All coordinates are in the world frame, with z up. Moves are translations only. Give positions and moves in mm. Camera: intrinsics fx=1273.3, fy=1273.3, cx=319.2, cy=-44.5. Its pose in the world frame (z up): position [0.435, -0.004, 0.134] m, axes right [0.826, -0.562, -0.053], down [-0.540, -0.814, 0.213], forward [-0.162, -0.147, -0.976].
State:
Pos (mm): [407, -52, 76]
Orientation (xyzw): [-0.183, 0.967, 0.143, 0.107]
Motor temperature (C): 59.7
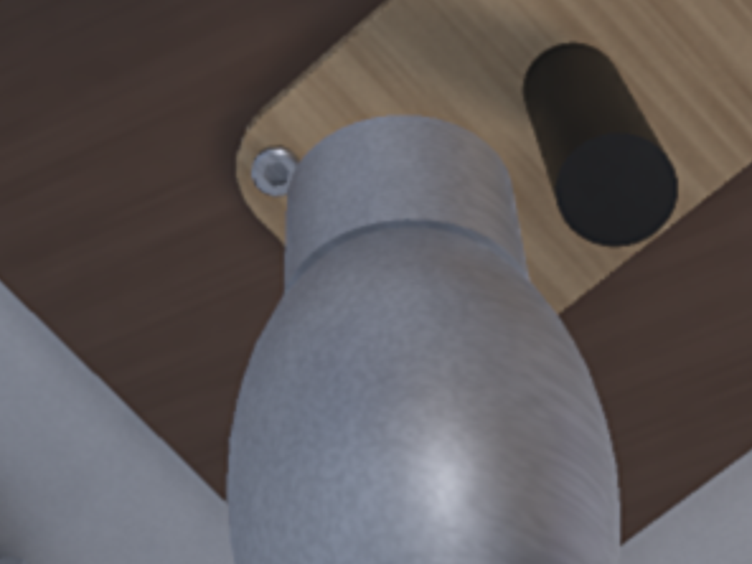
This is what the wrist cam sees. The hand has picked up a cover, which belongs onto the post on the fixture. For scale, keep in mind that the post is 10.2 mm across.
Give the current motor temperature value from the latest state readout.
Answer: 59.7 C

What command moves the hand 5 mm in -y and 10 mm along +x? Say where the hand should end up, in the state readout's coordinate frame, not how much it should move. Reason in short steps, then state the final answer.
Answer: Now at [407, -52, 76]
Move by [10, -5, 0]
x: 407 + 10 = 417
y: -52 - 5 = -57
z: 76 + 0 = 76
Final answer: [417, -57, 76]

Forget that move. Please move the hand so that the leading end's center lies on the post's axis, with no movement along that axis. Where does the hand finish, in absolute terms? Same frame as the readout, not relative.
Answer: [422, -62, 76]
